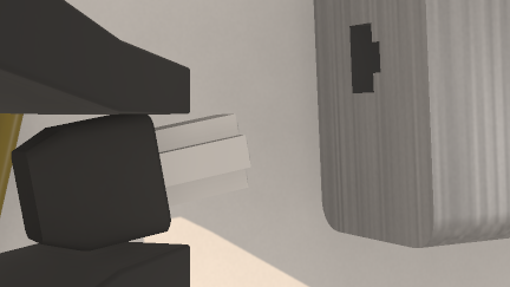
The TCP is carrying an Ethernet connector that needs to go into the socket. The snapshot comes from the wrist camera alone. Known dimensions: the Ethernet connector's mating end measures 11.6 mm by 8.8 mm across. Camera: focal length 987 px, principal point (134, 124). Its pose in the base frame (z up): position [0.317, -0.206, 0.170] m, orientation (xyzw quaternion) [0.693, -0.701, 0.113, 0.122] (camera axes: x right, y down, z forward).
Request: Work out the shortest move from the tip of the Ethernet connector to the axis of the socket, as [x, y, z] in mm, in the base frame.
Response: [13.8, 0.5, -5.9]

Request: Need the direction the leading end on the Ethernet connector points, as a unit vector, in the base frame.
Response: [0.18, -0.98, -0.01]

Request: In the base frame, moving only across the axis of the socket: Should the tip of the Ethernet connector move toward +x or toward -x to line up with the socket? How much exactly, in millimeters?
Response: 13.8 mm +x

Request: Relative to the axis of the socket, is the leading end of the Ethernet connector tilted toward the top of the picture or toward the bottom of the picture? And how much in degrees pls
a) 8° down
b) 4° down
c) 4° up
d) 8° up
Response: d

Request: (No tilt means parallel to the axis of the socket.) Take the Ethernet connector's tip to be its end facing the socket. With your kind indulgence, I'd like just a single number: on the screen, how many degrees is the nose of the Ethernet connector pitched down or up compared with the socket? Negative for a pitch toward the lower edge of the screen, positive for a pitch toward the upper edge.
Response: +8°

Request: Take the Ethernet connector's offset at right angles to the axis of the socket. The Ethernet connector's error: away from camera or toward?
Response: Toward the camera.

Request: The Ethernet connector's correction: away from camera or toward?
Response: Away from the camera.

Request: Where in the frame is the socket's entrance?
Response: (361, 58)

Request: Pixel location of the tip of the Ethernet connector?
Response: (234, 149)

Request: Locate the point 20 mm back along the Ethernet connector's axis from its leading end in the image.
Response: (116, 176)

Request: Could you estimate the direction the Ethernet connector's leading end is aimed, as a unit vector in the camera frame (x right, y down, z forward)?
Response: [0.92, -0.19, 0.33]

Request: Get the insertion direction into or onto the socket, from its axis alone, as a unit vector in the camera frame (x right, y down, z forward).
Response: [0.94, -0.05, 0.33]

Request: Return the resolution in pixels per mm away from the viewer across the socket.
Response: 3.2

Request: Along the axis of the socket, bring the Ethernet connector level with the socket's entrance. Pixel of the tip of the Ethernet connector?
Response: (384, 139)

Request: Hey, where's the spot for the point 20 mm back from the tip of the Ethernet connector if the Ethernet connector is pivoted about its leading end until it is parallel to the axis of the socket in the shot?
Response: (113, 158)

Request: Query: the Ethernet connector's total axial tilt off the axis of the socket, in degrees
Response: 8
